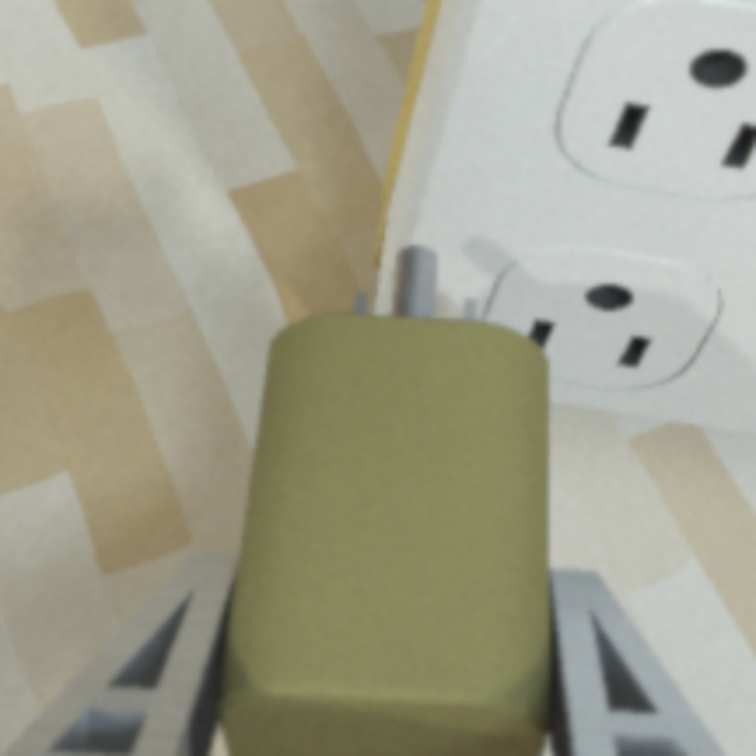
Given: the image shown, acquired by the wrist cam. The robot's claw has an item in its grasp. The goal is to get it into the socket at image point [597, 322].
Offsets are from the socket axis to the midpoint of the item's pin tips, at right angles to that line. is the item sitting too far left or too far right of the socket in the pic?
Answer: too far left

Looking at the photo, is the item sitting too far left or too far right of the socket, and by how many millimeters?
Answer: Too far left, 22.0 mm

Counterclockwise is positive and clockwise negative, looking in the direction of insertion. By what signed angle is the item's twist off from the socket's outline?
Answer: +9°

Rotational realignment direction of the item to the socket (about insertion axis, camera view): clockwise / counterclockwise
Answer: clockwise

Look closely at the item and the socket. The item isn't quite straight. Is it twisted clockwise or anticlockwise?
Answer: anticlockwise

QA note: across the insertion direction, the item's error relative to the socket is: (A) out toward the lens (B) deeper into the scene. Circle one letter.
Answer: A

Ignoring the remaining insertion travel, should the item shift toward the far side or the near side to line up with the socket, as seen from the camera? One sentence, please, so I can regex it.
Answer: It should shift toward the far side.

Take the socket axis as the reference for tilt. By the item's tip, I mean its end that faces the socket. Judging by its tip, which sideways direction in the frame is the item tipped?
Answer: Left

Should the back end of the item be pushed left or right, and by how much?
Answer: Left, 2°

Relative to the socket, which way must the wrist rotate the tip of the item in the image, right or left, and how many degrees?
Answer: Right, 2 degrees
